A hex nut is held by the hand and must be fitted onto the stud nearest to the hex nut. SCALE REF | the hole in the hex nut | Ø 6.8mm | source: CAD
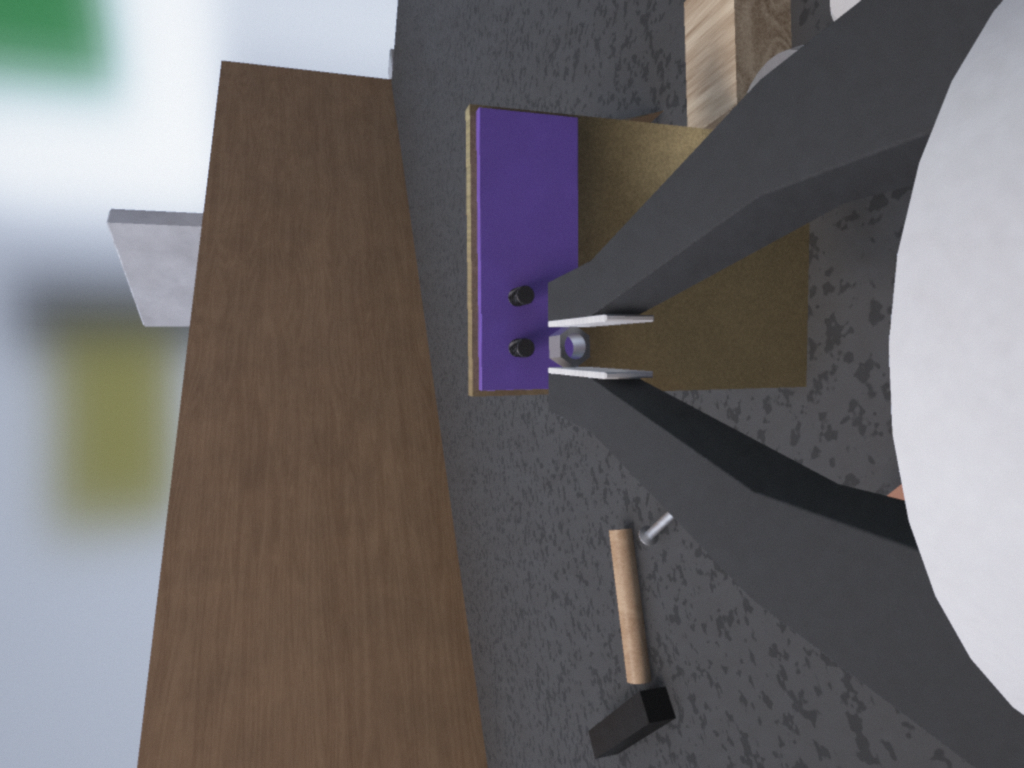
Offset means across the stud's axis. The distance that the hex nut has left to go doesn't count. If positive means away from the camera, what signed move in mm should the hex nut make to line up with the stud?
-1 mm
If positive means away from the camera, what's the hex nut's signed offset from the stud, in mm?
+1 mm
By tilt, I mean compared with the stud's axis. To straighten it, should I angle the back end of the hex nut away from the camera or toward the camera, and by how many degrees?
Toward the camera, 15.5 degrees
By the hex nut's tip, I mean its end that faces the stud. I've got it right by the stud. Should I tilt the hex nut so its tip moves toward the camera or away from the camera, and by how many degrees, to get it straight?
Tip away from the camera, 15.5°
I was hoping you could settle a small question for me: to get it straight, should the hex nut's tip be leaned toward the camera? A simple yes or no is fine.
No
